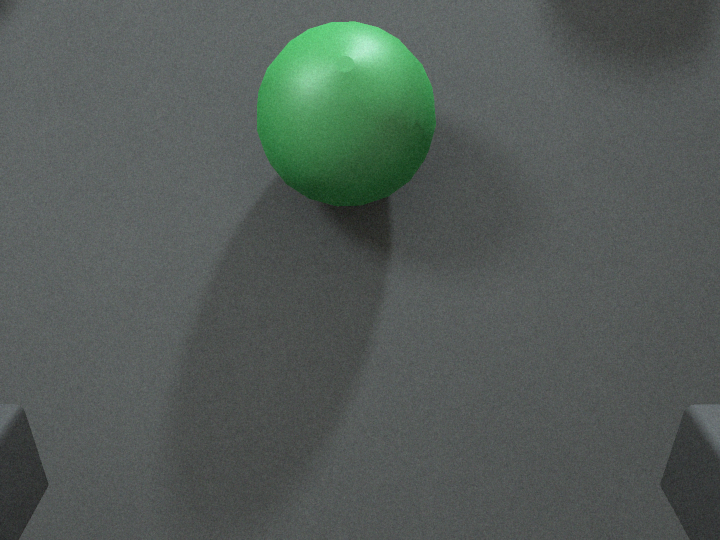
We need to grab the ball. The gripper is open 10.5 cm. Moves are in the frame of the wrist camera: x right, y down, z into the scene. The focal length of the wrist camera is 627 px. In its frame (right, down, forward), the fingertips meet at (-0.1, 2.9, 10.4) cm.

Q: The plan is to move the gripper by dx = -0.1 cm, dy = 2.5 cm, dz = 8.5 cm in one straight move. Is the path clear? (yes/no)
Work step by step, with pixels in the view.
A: Path of the gripper's tip: (355, 446) to (355, 450)
Height above the table: 14.5 cm to 5.6 cm
Nothing is in the way.
Answer: yes
